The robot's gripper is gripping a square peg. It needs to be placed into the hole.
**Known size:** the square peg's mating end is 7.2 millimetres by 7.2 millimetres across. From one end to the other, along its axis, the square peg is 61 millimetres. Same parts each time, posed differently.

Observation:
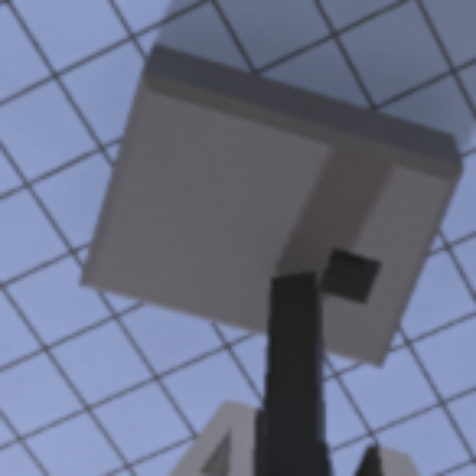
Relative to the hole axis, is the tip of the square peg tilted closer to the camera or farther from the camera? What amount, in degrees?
0 degrees
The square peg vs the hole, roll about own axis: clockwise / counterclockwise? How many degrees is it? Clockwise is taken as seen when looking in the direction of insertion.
28 degrees counterclockwise
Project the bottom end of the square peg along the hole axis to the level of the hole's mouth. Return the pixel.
(296, 291)
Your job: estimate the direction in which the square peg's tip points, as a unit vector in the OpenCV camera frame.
[-0.02, -0.33, 0.94]

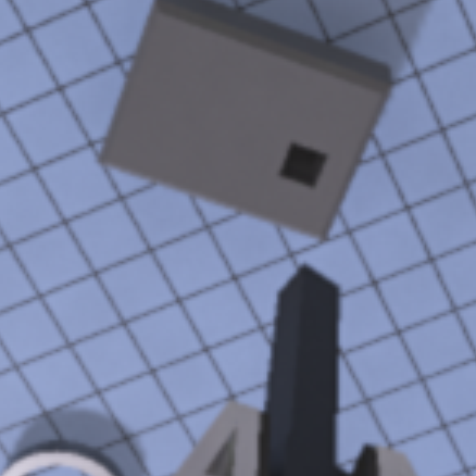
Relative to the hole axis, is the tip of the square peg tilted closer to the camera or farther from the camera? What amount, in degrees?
2 degrees closer
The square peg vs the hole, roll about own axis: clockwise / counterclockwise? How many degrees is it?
15 degrees clockwise
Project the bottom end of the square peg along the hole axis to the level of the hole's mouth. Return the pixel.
(310, 151)
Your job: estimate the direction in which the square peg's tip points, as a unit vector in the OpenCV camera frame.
[0.02, -0.35, 0.94]

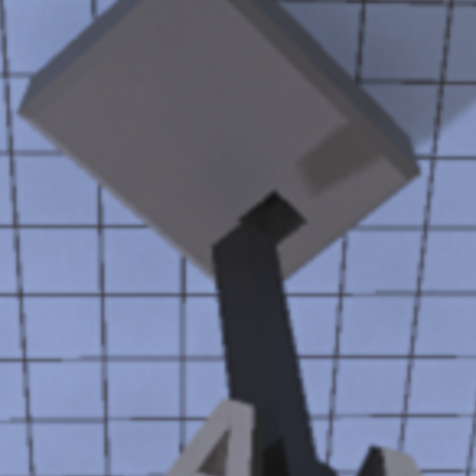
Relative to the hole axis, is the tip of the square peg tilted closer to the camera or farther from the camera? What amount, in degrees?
8 degrees closer
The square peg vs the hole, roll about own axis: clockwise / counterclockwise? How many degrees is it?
0 degrees
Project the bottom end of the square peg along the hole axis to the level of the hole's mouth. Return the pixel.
(242, 218)
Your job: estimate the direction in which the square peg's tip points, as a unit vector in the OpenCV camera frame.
[-0.17, -0.52, 0.84]

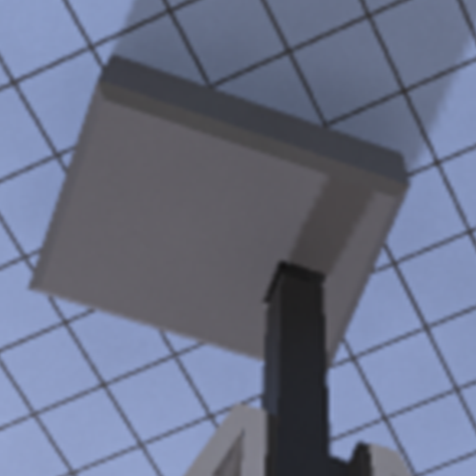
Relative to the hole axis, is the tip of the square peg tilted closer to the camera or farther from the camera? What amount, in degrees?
0 degrees
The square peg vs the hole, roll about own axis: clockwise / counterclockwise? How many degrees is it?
0 degrees
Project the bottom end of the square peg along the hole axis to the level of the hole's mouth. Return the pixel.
(294, 288)
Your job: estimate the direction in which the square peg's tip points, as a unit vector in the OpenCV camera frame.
[-0.02, -0.31, 0.95]

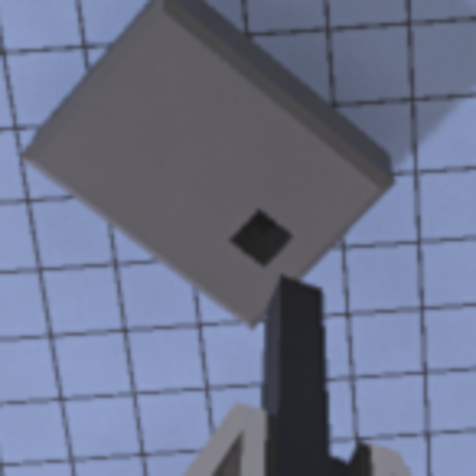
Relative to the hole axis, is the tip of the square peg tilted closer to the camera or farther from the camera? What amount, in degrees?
0 degrees
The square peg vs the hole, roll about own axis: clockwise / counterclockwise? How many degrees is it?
20 degrees counterclockwise
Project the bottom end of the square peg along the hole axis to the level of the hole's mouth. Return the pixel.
(294, 247)
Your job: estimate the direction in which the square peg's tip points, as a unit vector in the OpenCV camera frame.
[-0.03, -0.31, 0.95]

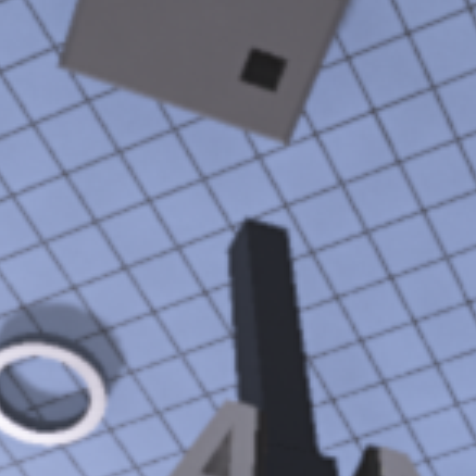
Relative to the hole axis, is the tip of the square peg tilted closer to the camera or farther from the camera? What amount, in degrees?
7 degrees closer
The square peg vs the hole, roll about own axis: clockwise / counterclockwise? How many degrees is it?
4 degrees clockwise
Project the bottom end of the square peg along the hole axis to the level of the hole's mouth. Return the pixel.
(279, 68)
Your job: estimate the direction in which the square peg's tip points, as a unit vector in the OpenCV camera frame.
[-0.12, -0.54, 0.83]

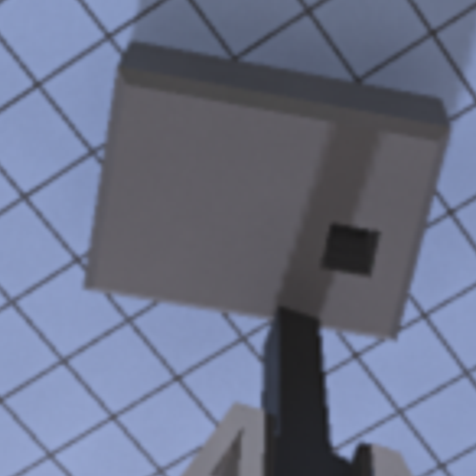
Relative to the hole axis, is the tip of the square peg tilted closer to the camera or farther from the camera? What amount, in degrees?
8 degrees farther
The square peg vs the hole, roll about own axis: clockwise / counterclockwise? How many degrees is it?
9 degrees clockwise
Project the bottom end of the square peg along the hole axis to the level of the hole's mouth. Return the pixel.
(291, 328)
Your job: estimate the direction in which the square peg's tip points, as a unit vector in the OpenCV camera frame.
[-0.04, -0.18, 0.98]

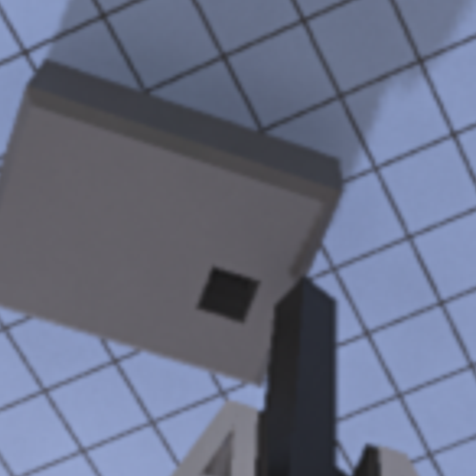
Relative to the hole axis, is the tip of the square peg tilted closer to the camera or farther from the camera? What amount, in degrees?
1 degree farther
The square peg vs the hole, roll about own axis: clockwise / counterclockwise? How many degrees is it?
21 degrees clockwise
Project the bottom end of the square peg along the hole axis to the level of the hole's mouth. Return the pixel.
(306, 294)
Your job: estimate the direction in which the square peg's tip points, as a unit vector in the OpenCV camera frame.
[0.01, -0.30, 0.95]
